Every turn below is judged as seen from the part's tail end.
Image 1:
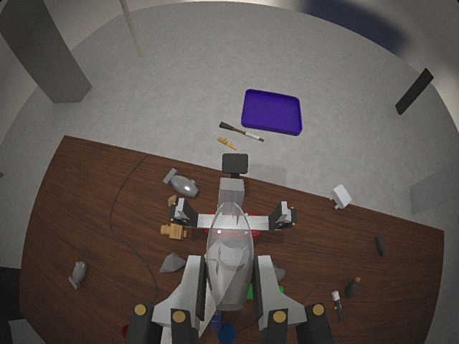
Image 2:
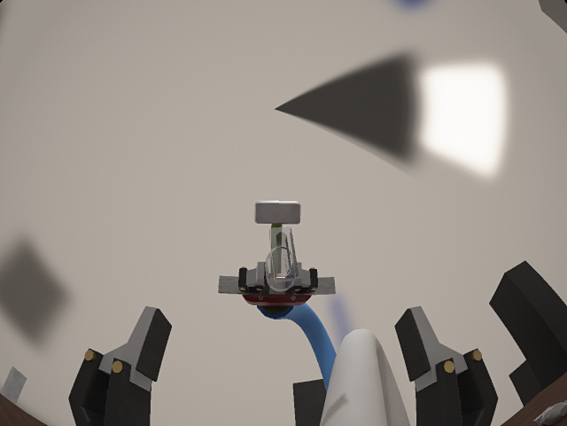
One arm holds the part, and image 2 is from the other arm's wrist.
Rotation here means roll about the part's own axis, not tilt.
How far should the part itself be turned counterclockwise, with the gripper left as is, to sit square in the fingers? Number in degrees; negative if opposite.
6
